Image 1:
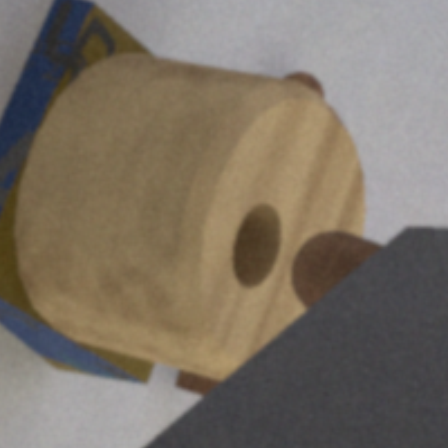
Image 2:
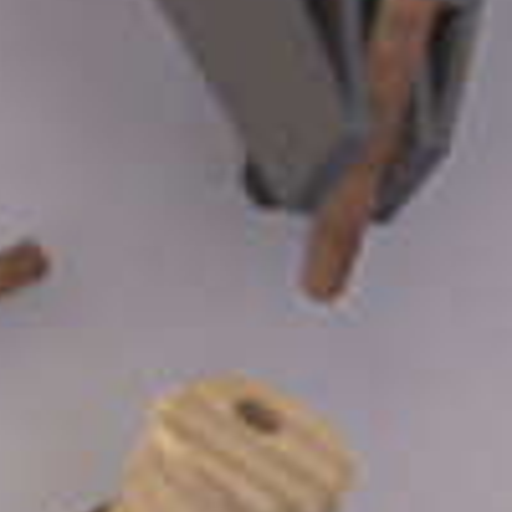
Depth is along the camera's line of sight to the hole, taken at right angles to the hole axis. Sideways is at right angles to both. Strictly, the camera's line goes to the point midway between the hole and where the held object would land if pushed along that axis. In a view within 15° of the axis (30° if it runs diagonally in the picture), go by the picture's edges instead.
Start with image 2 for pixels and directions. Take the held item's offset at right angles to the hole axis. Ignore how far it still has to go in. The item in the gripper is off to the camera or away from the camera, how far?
Away from the camera, 11.9 mm.
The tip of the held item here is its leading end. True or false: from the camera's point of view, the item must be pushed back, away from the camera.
False
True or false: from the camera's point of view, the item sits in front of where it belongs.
False
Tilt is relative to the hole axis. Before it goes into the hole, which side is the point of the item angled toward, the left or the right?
It's angled toward the right.
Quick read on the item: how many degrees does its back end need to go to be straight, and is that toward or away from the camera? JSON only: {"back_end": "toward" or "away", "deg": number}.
{"back_end": "toward", "deg": 3}
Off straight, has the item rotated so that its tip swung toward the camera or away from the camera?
Toward the camera
